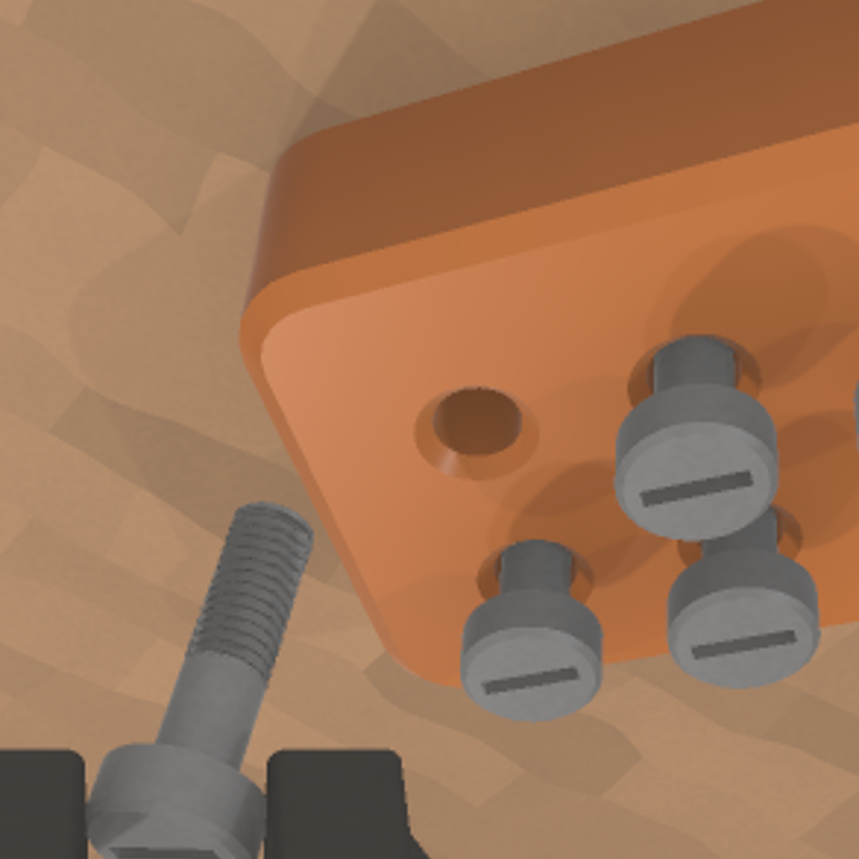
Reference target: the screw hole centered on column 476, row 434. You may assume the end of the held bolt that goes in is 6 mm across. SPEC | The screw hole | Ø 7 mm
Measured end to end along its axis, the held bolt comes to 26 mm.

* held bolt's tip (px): x=274, y=527
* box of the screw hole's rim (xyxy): [431, 399, 521, 467]
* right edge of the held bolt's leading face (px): x=315, y=536
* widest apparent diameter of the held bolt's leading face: 84 px
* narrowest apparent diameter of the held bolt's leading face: 48 px
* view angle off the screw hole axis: 41 degrees
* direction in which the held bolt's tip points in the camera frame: [0.29, -0.85, 0.44]
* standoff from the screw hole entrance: 21.2 mm
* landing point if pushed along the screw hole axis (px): x=306, y=330

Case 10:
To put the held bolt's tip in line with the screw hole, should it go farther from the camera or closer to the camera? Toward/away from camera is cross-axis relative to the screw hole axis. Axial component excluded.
farther

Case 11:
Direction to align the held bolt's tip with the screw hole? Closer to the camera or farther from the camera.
farther

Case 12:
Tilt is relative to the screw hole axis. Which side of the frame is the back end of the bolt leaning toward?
Left

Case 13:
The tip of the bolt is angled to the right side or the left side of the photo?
It is angled to the right side.

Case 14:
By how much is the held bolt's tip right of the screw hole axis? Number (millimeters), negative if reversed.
-13.9

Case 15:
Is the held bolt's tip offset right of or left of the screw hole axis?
left

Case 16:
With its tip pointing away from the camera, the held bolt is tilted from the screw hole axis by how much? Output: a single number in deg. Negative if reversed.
-10

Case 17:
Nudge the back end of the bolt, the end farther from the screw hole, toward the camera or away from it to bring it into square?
Toward the camera
